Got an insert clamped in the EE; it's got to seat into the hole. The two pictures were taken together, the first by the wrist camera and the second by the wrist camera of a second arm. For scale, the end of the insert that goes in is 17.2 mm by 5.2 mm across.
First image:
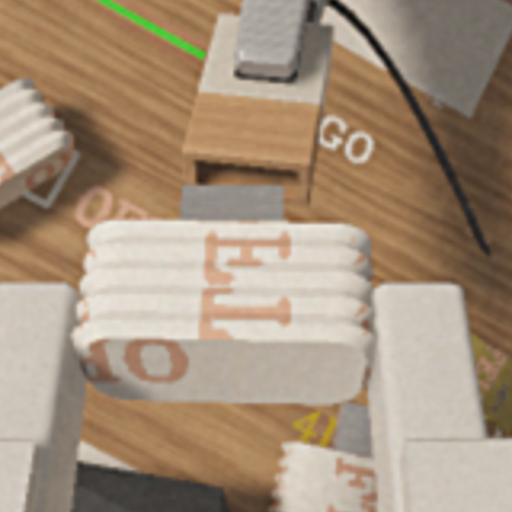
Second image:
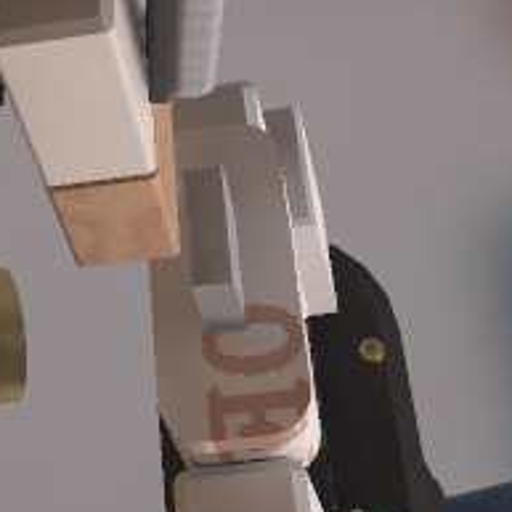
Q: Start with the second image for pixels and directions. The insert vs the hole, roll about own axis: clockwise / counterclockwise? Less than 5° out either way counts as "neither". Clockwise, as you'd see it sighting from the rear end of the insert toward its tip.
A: neither
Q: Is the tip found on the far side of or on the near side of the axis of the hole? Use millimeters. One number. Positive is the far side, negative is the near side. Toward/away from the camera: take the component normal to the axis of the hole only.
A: -2
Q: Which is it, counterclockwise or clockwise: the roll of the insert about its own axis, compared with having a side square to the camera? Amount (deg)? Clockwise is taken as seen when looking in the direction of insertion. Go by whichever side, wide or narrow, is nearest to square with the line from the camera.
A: counterclockwise, 10°
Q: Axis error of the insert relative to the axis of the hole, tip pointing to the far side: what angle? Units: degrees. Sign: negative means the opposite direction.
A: -7
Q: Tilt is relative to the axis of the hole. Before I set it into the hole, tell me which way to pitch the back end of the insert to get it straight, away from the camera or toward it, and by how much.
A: Toward the camera by 7°
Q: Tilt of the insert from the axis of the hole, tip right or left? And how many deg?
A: left, 2°
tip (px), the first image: [233, 195]
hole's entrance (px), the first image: [246, 179]
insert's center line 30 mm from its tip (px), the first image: [226, 340]
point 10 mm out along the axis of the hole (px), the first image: [237, 220]
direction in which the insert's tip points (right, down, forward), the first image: [0.03, -0.84, 0.54]
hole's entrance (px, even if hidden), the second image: [126, 178]
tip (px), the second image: [207, 224]
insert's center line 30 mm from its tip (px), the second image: [234, 313]
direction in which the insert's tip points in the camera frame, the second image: [-0.19, -0.56, -0.80]
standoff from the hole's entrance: 12 mm
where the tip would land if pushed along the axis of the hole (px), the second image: [193, 171]
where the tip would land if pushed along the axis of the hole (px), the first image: [244, 147]
